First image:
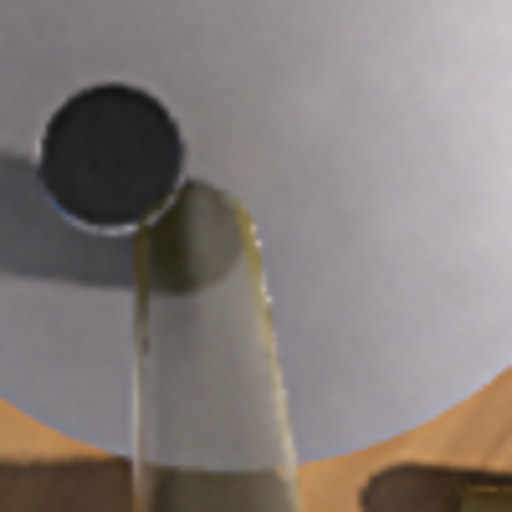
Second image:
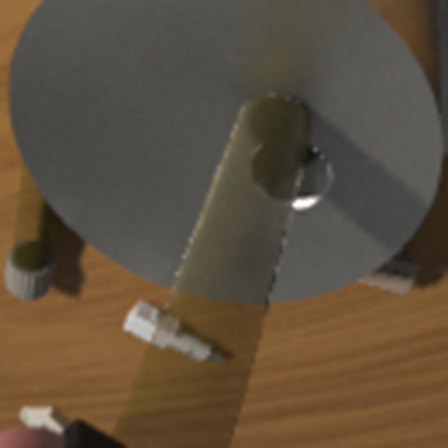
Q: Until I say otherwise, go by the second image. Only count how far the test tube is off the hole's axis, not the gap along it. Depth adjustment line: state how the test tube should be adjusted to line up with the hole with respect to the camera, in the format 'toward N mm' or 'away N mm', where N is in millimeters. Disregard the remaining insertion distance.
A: away 10.3 mm

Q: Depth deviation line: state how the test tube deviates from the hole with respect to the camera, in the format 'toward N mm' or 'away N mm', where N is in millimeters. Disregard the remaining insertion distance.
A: toward 10.3 mm

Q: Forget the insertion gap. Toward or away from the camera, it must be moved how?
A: Away from the camera

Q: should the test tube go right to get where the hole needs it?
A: yes

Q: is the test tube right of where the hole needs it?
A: no

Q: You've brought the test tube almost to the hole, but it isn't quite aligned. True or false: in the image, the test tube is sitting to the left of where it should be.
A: True
